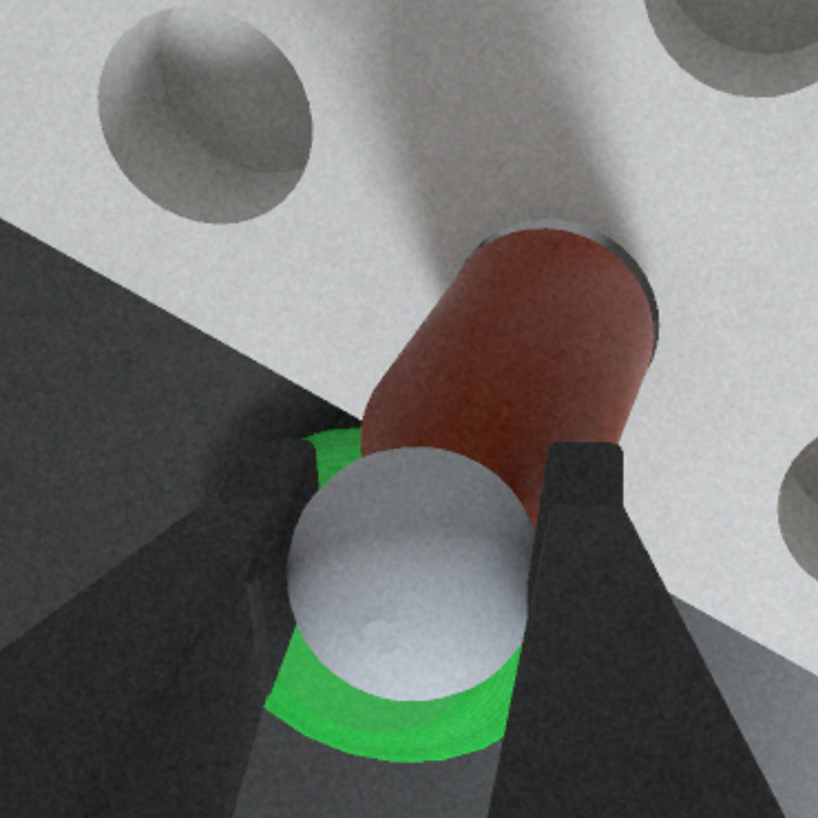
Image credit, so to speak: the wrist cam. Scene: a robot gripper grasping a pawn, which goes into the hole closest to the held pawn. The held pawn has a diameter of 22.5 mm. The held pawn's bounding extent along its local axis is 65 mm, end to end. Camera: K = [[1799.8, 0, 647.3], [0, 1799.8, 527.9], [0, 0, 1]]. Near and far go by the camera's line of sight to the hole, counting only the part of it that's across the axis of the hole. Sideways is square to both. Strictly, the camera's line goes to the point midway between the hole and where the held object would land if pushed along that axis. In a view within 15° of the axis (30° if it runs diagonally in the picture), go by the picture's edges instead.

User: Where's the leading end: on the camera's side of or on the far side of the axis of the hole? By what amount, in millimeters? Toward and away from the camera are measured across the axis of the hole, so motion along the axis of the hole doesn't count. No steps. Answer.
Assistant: camera's side, 0.2 mm

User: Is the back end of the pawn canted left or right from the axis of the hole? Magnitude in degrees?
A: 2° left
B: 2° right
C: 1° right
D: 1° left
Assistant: A

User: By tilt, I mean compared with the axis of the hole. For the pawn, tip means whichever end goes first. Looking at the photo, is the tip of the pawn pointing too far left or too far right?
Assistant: It's pointing too far right.

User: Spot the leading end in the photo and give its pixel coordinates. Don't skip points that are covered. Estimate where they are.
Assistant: (550, 328)

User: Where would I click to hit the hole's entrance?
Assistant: (553, 321)

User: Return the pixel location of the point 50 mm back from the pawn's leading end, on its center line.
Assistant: (432, 542)

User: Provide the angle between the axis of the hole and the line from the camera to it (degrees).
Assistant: 23°

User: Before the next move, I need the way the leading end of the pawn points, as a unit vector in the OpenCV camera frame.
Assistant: [0.14, -0.45, 0.88]

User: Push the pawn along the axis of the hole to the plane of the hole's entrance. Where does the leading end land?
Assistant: (553, 319)

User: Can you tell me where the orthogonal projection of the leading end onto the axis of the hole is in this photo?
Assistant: (550, 330)

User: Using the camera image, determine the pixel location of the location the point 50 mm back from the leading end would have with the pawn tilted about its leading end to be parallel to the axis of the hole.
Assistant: (457, 552)
